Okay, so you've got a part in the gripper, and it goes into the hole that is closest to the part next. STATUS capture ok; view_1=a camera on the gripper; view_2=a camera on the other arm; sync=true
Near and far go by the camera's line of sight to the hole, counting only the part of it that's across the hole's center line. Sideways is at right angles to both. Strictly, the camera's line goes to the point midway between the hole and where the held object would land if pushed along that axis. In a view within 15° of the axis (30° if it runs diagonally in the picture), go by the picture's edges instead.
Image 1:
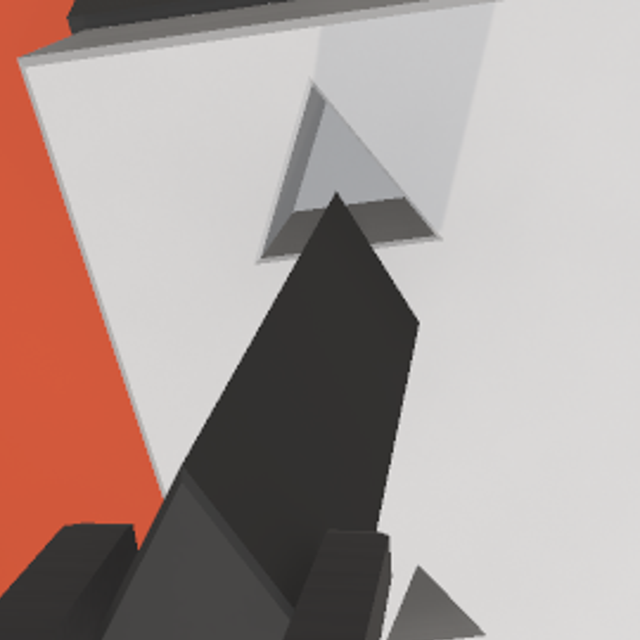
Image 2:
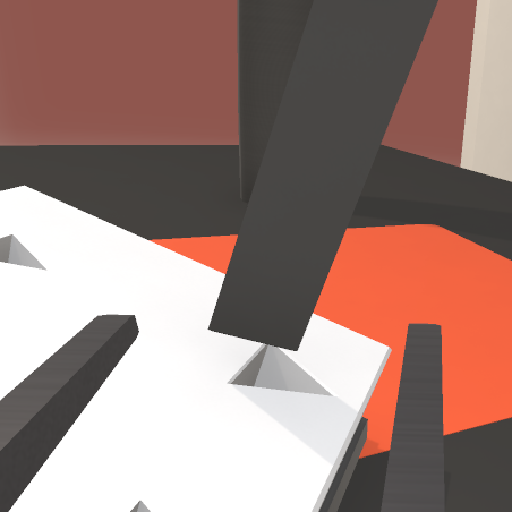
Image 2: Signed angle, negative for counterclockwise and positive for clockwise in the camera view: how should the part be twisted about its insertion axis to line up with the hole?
-9°
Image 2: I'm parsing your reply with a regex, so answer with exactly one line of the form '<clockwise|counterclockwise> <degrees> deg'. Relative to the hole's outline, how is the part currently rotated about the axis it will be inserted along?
clockwise 9 deg
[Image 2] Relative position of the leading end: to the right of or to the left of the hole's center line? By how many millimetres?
Left, 10.6 mm
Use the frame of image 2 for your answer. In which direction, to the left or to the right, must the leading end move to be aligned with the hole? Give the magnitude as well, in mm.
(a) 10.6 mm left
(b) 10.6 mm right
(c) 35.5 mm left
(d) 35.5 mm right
b
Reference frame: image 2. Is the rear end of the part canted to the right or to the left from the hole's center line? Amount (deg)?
Right, 1°
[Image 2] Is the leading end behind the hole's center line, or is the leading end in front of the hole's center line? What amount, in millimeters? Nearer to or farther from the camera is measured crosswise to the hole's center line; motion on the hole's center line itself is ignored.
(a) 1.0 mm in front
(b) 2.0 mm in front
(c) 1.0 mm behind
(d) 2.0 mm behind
d
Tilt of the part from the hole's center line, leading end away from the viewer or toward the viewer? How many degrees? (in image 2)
Away, 2°
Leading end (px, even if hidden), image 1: (342, 278)
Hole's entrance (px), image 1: (335, 196)
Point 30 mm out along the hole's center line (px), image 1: (303, 249)
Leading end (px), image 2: (253, 328)
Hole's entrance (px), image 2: (279, 371)
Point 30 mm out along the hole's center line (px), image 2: (312, 281)
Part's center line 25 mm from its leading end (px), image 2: (281, 252)
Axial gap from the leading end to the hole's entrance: 9.4 mm
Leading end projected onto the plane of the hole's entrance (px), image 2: (244, 356)
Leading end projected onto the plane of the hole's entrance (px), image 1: (351, 261)
